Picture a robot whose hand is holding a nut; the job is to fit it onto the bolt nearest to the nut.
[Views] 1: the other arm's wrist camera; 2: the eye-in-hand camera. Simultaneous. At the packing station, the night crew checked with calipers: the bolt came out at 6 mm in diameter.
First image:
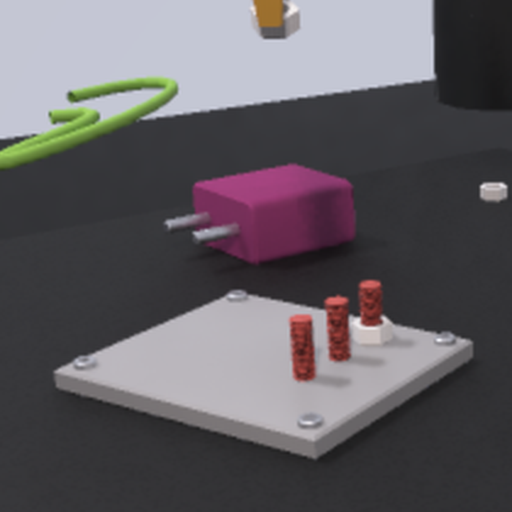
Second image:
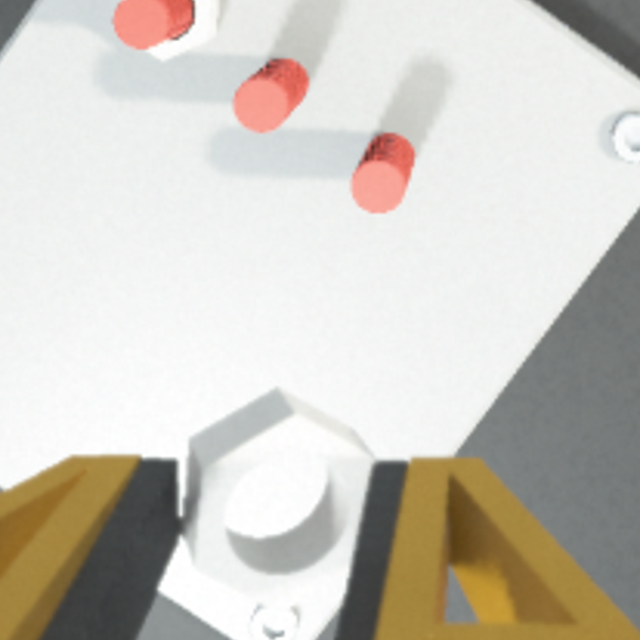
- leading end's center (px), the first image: x=276, y=29
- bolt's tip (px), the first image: x=300, y=317
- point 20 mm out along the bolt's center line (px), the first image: x=295, y=241
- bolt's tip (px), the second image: x=377, y=187
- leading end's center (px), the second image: x=268, y=478
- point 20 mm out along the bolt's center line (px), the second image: x=358, y=235
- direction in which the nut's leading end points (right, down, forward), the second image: [-0.38, -0.13, 0.92]
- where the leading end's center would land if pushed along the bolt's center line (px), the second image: x=377, y=197
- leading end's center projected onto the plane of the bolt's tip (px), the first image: x=296, y=317
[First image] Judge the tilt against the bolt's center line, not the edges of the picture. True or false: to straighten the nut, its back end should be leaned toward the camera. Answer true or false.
false
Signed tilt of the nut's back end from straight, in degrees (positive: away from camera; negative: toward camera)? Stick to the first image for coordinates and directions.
-21°
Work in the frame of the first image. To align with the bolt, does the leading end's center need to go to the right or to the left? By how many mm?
right, 1 mm
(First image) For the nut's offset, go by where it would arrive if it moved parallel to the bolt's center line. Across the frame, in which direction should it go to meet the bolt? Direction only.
right
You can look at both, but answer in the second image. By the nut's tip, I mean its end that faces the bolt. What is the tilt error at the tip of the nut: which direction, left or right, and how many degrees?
Left, 21°
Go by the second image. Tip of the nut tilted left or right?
Left
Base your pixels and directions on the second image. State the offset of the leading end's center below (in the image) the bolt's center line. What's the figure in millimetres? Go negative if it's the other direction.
+1
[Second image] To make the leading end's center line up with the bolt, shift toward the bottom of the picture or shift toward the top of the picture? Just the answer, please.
up
